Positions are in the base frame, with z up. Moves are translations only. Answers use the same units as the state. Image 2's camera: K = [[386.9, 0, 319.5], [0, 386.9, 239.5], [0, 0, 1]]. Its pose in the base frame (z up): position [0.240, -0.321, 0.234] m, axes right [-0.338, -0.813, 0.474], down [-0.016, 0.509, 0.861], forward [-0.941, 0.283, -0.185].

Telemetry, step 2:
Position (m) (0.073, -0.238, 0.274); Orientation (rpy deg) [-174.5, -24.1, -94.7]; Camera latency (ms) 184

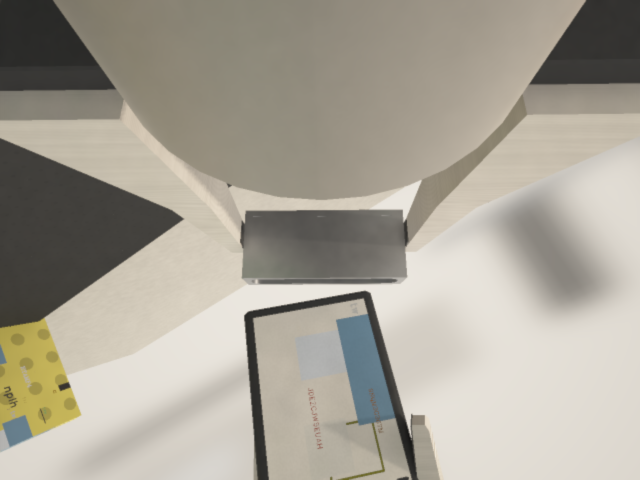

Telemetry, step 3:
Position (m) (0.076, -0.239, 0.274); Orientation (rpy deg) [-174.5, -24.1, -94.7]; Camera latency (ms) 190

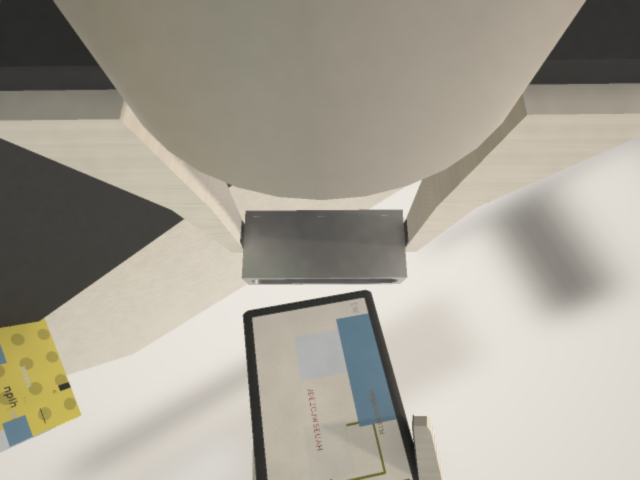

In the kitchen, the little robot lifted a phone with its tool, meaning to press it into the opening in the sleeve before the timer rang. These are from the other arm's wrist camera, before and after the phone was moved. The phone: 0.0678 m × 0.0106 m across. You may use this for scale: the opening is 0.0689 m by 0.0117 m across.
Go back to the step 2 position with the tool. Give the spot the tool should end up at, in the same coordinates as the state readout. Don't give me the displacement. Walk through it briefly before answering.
Now at (0.076, -0.239, 0.274)
Move by (-0.003, 0.001, 0.000)
x: 0.076 - 0.003 = 0.073
y: -0.239 + 0.001 = -0.238
z: 0.274 + 0.000 = 0.274
=> (0.073, -0.238, 0.274)
